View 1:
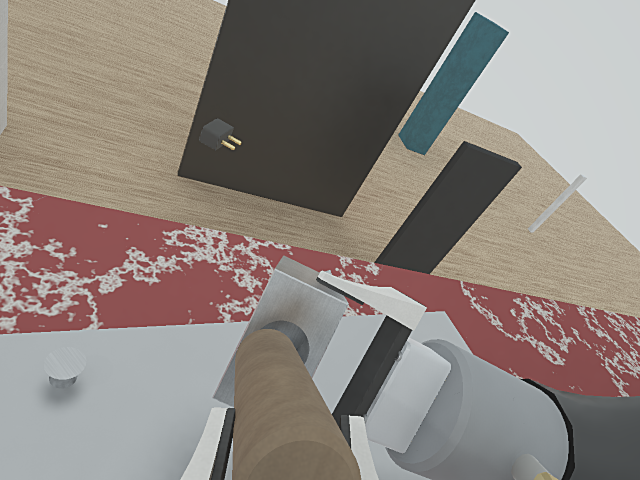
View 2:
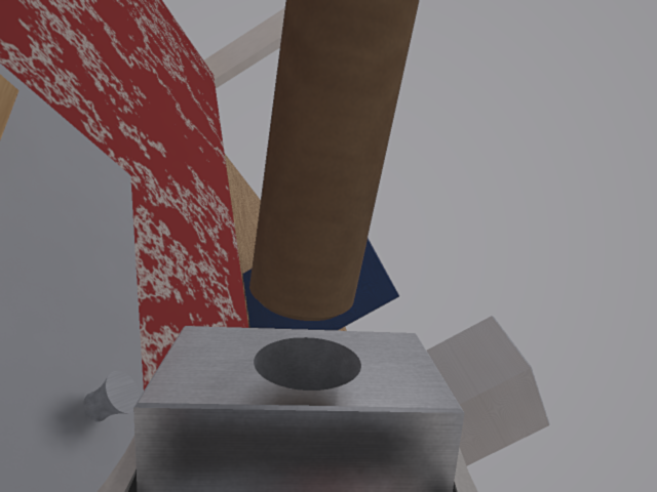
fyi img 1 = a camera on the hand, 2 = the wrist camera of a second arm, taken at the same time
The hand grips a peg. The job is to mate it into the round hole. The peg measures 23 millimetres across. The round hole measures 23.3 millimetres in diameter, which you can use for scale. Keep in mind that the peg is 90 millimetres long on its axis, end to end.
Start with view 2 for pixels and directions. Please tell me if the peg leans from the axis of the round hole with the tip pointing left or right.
left
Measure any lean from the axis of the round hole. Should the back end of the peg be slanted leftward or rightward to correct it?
It should be slanted leftward.
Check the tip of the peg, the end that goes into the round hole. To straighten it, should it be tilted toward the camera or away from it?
Toward the camera
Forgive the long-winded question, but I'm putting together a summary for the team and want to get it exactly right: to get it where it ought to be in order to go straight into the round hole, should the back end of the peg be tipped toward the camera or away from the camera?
Away
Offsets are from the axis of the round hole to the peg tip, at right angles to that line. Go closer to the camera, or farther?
Closer.
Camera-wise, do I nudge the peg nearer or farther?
nearer
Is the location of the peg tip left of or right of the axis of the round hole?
left
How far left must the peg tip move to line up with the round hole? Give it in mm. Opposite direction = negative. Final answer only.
-2.2
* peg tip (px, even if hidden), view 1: [265, 358]
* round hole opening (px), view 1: [281, 348]
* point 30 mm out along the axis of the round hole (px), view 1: [276, 374]
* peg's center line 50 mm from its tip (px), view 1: [278, 407]
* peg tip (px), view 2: [301, 298]
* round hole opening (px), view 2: [307, 360]
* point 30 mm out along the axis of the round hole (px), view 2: [315, 225]
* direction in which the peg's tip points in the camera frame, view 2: [-0.17, 0.93, 0.33]
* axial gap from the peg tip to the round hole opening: 12.7 mm
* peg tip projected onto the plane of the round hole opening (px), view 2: [298, 350]
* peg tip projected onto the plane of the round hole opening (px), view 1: [268, 348]
